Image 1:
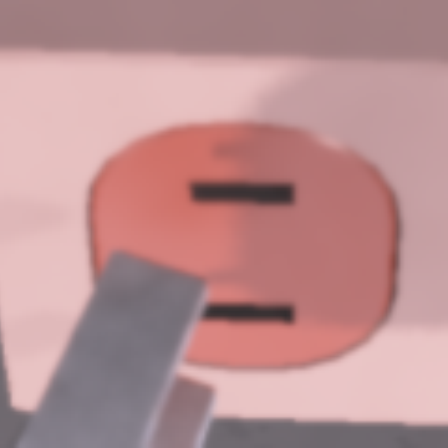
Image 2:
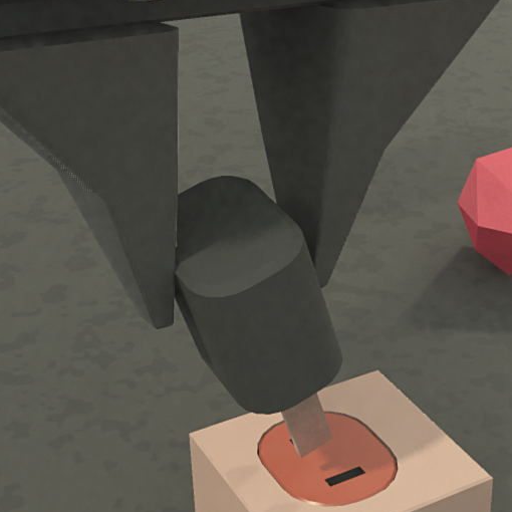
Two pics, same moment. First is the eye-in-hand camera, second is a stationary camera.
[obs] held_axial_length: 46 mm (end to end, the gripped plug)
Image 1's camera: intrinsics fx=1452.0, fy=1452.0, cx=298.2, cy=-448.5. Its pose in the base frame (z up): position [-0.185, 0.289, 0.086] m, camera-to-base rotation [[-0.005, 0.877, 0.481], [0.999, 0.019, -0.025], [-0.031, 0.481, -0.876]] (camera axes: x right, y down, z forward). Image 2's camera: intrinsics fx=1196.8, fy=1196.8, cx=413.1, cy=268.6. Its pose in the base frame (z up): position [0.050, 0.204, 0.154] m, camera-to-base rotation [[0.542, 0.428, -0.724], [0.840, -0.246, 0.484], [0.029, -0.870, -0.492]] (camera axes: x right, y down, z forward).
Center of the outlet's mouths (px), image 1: (243, 254)
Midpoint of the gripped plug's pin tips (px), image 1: (168, 323)
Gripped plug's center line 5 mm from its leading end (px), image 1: (135, 400)
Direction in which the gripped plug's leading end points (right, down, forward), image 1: [0.33, -0.52, 0.78]
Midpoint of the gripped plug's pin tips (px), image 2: (297, 424)
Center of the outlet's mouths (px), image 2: (326, 456)
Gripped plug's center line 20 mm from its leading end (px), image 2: (266, 346)
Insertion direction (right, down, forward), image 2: [-0.03, 0.87, 0.49]
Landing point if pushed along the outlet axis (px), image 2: (298, 456)
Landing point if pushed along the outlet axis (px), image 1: (179, 228)
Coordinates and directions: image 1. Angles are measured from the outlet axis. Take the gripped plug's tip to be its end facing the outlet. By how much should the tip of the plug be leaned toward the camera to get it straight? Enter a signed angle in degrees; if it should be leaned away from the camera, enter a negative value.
-6°
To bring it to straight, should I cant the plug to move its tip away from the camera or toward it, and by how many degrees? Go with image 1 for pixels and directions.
Tip away from the camera, 6°
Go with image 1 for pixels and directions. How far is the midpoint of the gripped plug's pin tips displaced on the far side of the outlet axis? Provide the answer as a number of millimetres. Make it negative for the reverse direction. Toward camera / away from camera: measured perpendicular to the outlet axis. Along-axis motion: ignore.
-2.2
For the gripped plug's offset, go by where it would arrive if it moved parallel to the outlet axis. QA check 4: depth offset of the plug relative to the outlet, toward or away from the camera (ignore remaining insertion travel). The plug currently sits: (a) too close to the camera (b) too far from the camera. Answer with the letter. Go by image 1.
a
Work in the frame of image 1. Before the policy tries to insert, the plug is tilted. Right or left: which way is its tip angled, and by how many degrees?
Right, 17 degrees
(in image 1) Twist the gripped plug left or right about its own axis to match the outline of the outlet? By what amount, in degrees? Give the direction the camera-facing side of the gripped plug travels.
0 degrees
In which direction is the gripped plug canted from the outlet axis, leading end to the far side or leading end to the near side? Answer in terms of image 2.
Far side
